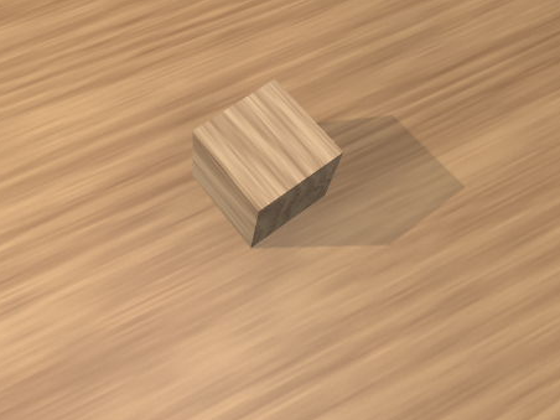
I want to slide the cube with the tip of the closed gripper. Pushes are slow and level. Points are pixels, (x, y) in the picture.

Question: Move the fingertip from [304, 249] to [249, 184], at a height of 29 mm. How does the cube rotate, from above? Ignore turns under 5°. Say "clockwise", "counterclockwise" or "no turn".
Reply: clockwise
